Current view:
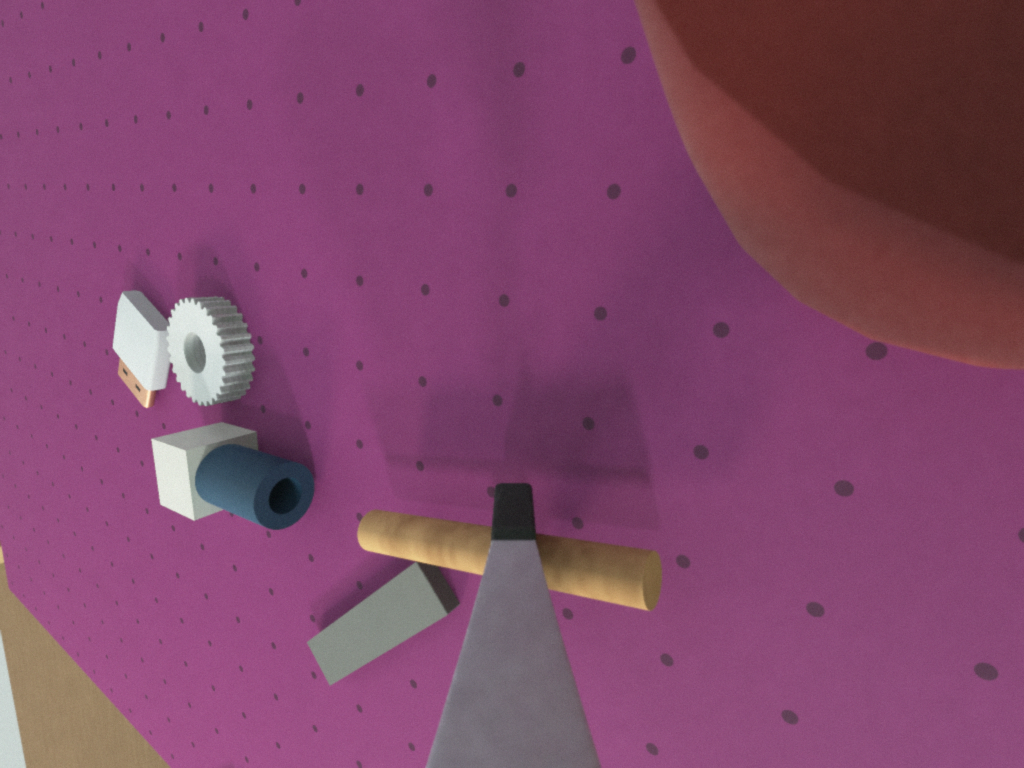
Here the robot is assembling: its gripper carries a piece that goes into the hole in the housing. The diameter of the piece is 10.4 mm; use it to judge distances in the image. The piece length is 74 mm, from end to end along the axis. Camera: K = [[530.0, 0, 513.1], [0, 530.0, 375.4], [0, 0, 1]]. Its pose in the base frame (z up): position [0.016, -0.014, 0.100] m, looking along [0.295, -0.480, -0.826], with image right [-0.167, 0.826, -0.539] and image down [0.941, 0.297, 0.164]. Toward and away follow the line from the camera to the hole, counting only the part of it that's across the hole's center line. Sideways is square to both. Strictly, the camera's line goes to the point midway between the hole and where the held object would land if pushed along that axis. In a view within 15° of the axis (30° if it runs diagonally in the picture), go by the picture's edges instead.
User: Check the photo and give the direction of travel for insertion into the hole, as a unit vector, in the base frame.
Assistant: [0.20, -0.98, 0.00]
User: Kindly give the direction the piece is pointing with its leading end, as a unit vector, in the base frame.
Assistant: [0.34, -0.94, 0.00]
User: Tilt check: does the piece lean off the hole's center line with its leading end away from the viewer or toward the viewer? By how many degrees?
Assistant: 5° away
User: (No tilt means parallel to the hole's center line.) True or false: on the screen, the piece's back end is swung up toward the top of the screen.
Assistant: True
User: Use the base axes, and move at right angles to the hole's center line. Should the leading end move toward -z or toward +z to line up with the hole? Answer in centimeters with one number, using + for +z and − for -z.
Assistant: -0.12
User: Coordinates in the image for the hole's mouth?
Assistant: [285, 495]
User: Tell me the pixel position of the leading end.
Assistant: [373, 530]
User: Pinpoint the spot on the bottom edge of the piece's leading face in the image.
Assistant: [366, 550]
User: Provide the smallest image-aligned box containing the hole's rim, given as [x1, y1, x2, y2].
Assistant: [268, 477, 301, 514]
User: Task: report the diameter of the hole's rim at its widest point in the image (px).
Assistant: 40
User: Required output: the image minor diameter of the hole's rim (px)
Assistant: 30
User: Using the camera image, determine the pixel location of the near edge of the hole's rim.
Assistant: [271, 490]
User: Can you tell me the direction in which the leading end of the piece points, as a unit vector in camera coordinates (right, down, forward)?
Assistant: [-0.83, 0.04, 0.55]
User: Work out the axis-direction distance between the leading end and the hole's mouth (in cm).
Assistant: 3.88
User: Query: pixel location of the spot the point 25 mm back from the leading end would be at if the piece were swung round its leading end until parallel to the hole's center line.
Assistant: [448, 557]
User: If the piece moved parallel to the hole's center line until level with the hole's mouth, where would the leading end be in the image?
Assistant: [281, 496]
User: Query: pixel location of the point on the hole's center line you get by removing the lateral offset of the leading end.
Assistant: [377, 529]
